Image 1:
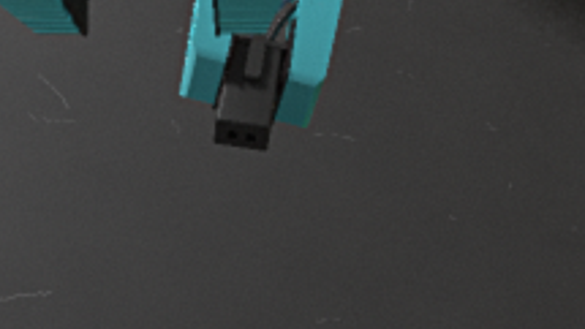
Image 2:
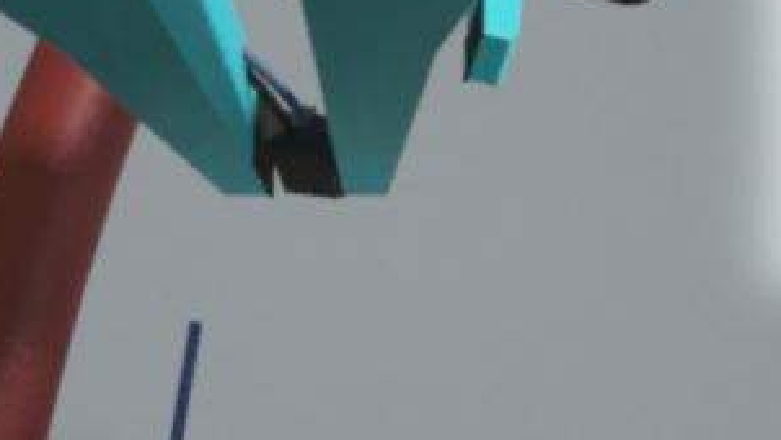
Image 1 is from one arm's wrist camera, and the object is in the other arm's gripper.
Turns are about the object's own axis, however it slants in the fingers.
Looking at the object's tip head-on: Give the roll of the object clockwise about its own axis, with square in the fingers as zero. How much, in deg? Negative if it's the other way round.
-8
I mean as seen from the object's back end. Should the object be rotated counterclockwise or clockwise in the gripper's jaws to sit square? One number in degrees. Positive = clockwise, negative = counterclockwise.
-8
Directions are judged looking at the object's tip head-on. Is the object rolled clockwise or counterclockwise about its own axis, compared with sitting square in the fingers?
counterclockwise
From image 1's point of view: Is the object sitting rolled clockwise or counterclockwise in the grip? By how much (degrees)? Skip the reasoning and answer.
counterclockwise, 8 deg
